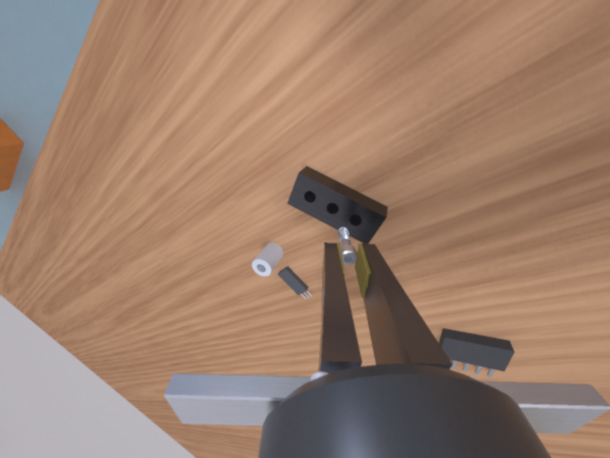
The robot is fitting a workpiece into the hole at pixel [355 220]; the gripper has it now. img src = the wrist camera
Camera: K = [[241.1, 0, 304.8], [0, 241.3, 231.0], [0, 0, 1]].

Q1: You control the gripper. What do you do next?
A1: Tilt the workpiece's back end 18° left, pivoting on its leading end. Shift the workpiece 5 mm right and 5 mm closer to the camera. Then guide it straight in.
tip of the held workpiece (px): [342, 231]
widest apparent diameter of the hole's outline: 13 px
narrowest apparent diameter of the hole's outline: 11 px
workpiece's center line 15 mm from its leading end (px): [346, 247]
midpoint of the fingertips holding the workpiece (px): [347, 254]
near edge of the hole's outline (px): [357, 214]
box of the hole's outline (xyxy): [349, 214, 361, 225]
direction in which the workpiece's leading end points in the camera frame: [0.02, -0.55, 0.83]
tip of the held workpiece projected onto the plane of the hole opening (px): [345, 225]
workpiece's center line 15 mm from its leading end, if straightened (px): [337, 245]
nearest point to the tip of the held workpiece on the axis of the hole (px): [353, 226]
